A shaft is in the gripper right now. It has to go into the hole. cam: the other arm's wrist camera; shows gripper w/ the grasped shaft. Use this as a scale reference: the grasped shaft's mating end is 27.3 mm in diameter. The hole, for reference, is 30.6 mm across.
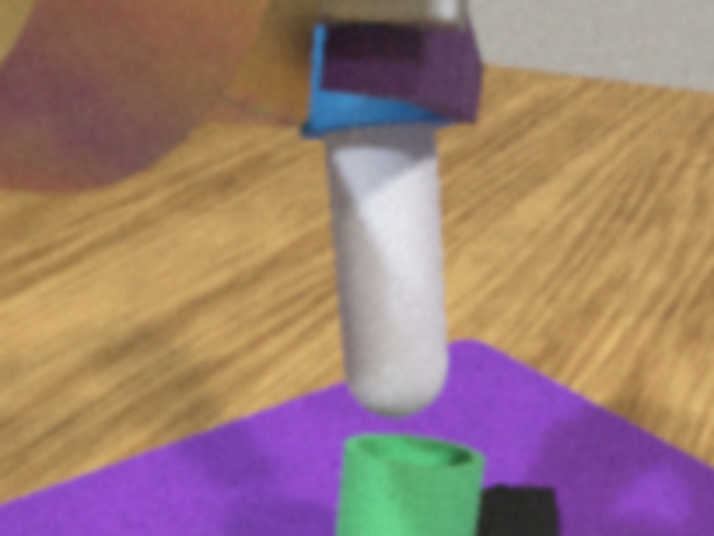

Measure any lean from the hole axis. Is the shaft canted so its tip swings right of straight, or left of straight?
Right
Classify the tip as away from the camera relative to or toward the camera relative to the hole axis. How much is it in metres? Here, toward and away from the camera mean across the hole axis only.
Unclear from this view: probably between 0.007 m toward and 0.011 m away. A closer look or another angle would help.
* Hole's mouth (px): (414,450)
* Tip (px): (398,415)
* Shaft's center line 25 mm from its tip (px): (392,320)
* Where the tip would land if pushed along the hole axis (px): (395,442)
